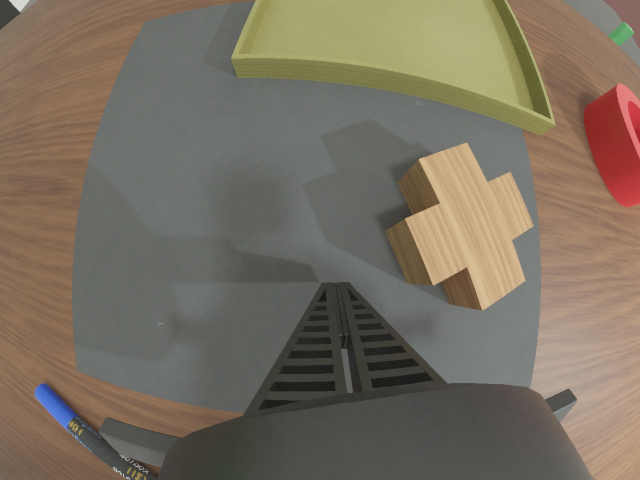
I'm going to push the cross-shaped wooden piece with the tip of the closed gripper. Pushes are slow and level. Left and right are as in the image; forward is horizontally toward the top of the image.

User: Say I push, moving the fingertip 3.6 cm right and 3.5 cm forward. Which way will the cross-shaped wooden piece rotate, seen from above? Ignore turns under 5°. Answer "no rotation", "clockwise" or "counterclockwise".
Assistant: clockwise
